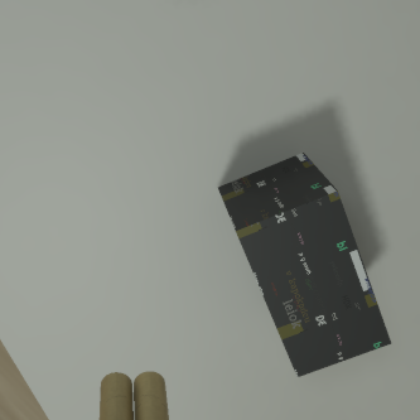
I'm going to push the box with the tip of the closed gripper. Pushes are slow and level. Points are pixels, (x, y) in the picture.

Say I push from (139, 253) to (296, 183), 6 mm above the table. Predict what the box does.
It slides, and turns clockwise by about 55° (seen from above).
